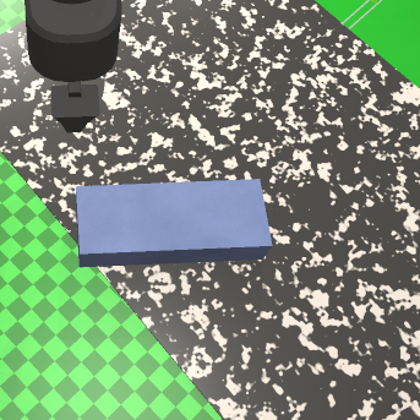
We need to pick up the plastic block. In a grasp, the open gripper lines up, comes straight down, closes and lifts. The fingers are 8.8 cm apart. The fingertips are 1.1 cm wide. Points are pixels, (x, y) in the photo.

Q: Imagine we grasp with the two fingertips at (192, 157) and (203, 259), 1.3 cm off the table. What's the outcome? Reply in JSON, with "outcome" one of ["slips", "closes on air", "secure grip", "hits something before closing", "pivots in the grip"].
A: {"outcome": "secure grip"}
